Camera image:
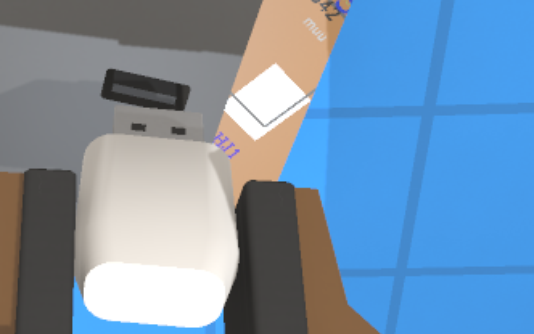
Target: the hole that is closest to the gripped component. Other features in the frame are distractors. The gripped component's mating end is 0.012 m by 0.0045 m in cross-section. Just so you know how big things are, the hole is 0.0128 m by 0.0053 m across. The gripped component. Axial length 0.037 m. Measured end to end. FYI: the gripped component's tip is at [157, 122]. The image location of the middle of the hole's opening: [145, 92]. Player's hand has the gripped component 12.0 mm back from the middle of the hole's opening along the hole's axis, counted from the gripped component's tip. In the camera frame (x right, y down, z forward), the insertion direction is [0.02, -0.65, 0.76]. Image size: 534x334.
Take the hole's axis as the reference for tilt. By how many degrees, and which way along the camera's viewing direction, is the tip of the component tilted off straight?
3.3° away from the camera
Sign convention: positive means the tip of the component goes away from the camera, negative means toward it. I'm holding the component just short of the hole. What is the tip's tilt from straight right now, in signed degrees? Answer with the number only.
3.3
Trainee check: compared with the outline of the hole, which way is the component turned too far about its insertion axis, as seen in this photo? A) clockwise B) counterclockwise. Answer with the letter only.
B
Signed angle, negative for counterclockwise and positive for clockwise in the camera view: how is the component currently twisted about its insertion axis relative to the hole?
-8.2°
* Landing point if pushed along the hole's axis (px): [157, 77]
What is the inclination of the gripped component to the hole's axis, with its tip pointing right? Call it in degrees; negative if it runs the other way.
0.4
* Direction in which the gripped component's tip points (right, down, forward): [0.02, -0.61, 0.79]
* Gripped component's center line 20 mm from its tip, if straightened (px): [156, 212]
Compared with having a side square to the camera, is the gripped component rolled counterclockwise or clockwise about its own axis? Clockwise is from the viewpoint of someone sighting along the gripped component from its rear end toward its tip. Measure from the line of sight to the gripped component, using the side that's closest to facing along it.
Clockwise
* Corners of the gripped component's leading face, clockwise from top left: [114, 103], [202, 112], [198, 140], [112, 132]
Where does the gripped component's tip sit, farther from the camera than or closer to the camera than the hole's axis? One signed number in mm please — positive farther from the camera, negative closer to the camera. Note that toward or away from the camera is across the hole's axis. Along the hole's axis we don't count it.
-3
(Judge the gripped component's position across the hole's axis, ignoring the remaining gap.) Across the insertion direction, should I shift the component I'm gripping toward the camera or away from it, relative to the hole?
I should shift it away from the camera.
